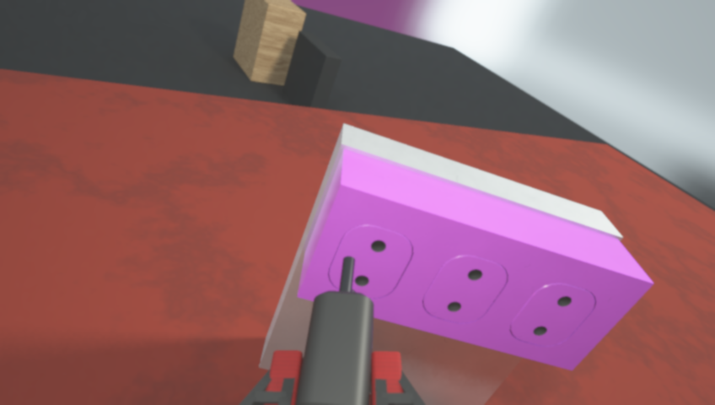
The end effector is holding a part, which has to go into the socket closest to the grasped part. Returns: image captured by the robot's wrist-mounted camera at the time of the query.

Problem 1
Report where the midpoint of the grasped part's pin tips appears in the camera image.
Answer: (349, 275)

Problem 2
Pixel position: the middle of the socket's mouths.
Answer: (369, 264)

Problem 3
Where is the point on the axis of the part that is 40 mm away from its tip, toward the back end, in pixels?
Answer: (337, 381)

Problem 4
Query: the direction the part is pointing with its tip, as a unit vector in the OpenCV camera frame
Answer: [0.08, -0.68, 0.73]

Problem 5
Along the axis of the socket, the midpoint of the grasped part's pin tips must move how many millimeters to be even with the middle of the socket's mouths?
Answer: 14.3 mm

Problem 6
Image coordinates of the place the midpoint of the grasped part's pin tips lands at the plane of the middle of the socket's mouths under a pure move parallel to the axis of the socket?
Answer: (350, 251)

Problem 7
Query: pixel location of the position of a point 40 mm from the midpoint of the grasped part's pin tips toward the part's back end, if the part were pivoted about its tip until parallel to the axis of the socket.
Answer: (346, 367)

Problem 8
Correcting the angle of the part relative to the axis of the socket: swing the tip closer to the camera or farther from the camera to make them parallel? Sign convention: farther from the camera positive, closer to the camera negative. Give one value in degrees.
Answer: +11

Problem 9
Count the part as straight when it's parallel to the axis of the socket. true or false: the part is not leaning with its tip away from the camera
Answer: true

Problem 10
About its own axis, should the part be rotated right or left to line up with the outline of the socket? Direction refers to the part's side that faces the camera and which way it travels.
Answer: Right

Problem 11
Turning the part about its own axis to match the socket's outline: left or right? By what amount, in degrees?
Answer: Right, 20 deg

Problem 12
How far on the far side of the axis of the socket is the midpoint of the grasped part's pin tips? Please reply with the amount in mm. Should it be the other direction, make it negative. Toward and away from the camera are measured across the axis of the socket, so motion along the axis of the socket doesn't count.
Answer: -6.2

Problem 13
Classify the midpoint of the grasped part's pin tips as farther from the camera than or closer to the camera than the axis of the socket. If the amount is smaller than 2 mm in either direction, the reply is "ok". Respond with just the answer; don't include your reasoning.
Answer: Closer

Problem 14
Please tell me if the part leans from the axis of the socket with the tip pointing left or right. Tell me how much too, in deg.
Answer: Right, 4 deg

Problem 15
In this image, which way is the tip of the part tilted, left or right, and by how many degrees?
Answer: Right, 4 degrees

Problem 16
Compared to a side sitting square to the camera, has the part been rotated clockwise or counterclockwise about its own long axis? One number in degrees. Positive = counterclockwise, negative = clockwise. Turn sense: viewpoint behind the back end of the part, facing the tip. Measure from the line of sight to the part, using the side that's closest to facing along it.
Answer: +5

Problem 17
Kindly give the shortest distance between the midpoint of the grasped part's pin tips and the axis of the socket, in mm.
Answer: 9.9 mm

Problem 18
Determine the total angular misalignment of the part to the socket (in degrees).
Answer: 12 deg
